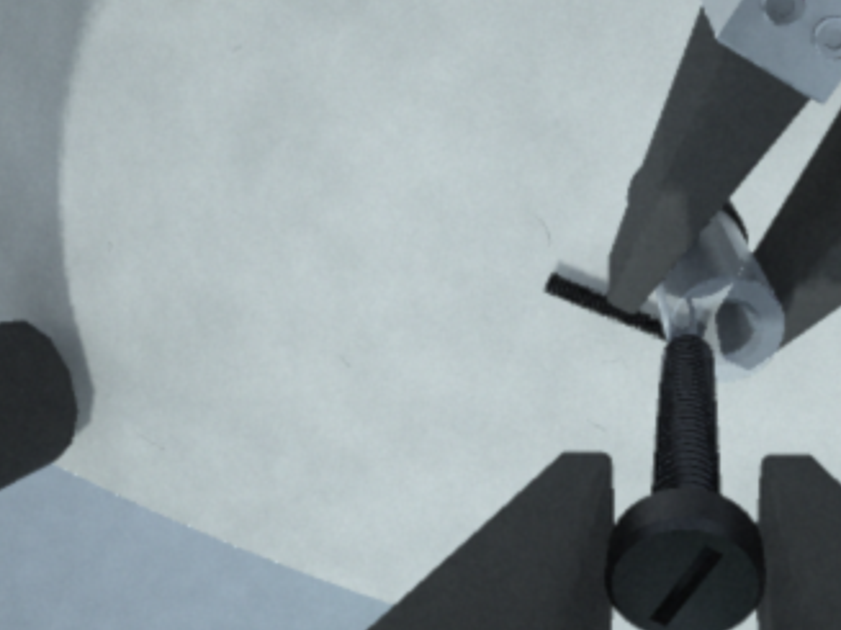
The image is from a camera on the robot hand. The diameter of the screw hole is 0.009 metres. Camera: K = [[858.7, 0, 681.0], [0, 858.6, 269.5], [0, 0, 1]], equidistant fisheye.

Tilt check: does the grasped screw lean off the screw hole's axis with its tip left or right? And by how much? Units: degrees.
6 degrees right

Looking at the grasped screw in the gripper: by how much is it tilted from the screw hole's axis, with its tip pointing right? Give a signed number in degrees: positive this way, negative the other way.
6

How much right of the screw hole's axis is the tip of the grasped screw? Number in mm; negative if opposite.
-6.8

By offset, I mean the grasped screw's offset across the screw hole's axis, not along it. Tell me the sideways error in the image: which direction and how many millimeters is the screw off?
Left, 6.8 mm

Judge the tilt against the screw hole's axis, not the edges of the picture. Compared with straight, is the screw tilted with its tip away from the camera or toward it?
It's tilted with its tip away from the camera.

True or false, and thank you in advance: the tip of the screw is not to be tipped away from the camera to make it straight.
True
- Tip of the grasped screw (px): [687, 357]
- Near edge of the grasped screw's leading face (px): [680, 334]
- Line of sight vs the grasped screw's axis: 24 degrees
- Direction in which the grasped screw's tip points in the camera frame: [0.01, -0.31, 0.95]
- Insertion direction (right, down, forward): [-0.13, -0.38, 0.91]
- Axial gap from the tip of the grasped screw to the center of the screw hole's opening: 3.3 mm
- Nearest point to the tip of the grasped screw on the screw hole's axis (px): [731, 342]
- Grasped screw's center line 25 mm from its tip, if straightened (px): [715, 452]
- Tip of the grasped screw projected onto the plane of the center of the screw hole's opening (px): [684, 346]
